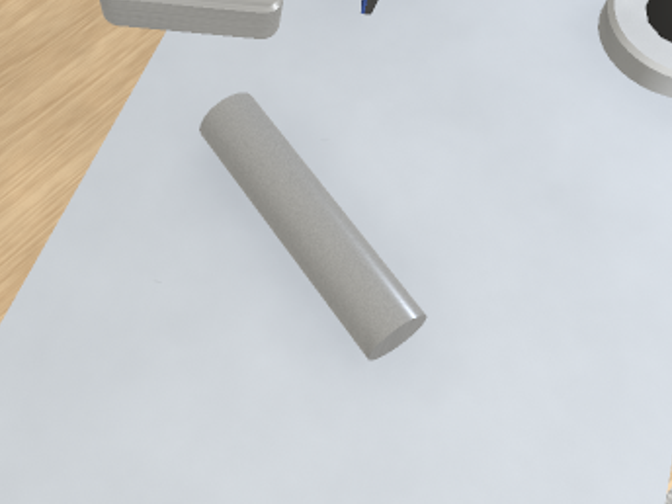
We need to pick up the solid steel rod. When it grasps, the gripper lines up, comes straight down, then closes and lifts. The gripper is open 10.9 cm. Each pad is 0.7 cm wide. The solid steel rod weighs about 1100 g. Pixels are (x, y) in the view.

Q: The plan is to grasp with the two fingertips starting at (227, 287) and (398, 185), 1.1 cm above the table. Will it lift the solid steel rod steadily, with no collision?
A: Yes.
